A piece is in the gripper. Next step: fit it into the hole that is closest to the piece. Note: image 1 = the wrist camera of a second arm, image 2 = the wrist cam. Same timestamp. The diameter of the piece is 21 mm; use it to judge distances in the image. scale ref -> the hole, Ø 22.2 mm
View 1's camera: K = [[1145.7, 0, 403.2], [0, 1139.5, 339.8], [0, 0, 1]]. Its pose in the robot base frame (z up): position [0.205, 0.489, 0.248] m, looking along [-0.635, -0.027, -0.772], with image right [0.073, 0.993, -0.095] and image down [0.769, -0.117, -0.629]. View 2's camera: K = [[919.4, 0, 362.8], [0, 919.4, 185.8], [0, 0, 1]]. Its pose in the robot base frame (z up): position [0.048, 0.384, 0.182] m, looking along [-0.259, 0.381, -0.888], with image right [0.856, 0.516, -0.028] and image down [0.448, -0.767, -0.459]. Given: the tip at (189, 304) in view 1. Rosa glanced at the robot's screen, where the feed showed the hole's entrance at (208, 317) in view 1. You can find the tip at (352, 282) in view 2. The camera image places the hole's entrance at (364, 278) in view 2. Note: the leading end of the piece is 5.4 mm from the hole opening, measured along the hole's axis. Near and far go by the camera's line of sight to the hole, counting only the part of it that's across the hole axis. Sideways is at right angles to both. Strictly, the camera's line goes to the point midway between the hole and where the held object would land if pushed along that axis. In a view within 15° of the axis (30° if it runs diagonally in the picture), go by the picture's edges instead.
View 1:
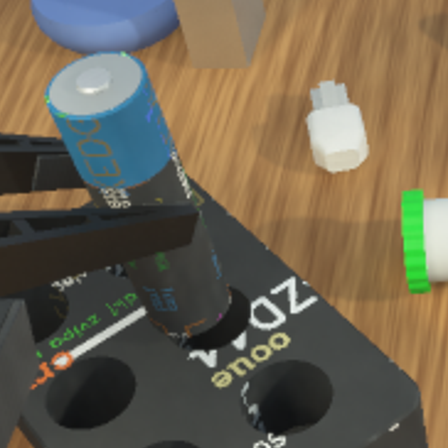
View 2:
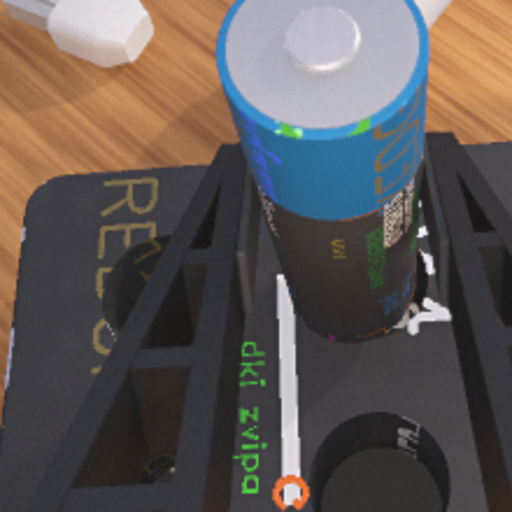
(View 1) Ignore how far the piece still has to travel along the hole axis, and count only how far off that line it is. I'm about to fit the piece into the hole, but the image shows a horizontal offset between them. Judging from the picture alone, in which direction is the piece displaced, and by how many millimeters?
Left, 3.2 mm.
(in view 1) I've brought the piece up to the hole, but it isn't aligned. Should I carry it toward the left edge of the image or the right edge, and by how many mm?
The right edge, 3.2 mm
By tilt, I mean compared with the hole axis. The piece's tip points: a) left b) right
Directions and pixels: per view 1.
b
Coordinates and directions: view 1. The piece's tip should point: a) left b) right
a
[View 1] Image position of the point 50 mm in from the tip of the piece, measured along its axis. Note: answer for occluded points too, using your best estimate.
(126, 156)
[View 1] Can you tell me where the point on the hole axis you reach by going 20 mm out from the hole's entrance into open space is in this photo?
(189, 263)
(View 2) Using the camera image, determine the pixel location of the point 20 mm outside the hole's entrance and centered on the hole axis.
(360, 230)
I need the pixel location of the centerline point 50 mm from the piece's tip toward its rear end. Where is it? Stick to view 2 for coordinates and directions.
(334, 140)
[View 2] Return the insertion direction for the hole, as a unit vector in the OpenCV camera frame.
[0.03, 0.46, 0.89]
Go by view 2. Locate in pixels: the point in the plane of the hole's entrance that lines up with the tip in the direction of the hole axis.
(353, 294)
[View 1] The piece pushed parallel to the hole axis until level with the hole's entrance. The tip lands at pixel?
(194, 318)
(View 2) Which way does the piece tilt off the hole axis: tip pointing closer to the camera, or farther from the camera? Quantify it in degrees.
farther, 2°
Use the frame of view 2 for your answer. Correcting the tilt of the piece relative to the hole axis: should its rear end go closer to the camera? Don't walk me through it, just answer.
no
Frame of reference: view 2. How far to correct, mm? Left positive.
-2.1 mm
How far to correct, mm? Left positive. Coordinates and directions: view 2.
-2.1 mm
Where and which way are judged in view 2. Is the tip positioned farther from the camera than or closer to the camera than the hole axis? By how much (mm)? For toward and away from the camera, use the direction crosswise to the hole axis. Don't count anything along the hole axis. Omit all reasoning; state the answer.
closer, 2.7 mm
